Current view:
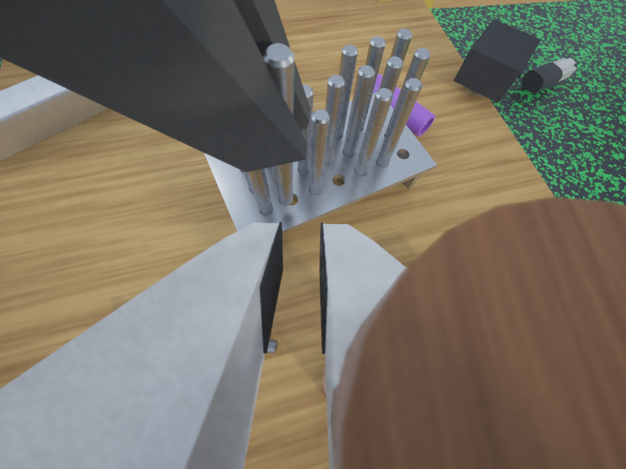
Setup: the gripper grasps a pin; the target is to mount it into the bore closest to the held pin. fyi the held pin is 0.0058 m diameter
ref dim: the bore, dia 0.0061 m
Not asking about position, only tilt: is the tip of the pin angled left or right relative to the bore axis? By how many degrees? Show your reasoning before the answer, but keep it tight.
Tip at x=285, y=200
50 mm back along its center line: x=281, y=117
If it were straight, that would be at x=274, y=101
The difference has a component of 5.7 px right
At about 4.11 px/mm, that's 5.7 / 4.11 = 1.4 mm
Its rear end leans asin(1.4 / 50) = 2° that way, so its tip points left
Answer: Left, 2 deg

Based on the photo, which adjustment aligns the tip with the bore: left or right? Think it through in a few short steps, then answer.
Tip at x=285, y=200, bore at x=291, y=199
Gap along the axis ≈ 8.3 mm
Pushed straight in, it lands at x=286, y=209
Its miss has a component of 5.7 px left
Scale that way ≈ 2.33 px/mm
Offset = 5.7 / 2.33 = 2.4 mm
Answer: Right

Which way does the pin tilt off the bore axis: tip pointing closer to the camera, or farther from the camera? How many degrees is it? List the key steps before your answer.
If it were straight, the pin would be seen about 29° from end-on
It's seen about 23° from end-on
Its rear end leans 29 - 23 = 6° closer to the camera, so its tip points farther from the camera
Answer: Farther, 6 deg

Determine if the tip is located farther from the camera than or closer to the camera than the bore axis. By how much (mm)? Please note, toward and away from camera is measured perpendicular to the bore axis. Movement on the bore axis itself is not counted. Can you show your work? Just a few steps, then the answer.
Tip at x=285, y=200, bore at x=291, y=199
Gap along the axis ≈ 8.3 mm
Pushed straight in, it lands at x=286, y=209
Its miss has a component of 9.8 px closer to the camera
Scale that way ≈ 2.05 px/mm
Offset = 9.8 / 2.05 = 4.8 mm
Answer: Closer, 4.8 mm

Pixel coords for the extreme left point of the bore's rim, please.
x=284, y=199

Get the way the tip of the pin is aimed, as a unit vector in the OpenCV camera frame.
[-0.09, 0.31, 0.94]

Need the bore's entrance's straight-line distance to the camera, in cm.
13.0 cm
